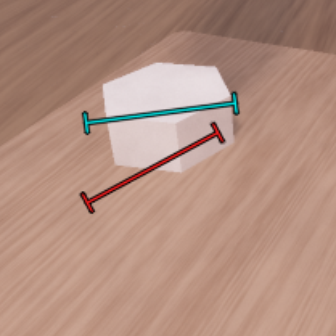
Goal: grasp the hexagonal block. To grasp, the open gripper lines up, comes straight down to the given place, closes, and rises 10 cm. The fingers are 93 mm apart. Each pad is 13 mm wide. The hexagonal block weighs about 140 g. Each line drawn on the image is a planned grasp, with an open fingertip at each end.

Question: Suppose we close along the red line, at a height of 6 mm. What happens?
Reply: A finger hits the hexagonal block on the way in.
